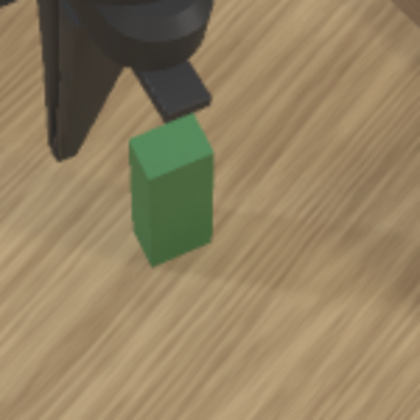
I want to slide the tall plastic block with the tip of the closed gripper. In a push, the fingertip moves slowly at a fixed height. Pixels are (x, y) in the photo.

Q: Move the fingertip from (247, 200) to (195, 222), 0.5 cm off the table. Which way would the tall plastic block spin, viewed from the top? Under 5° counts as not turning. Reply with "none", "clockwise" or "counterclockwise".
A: none
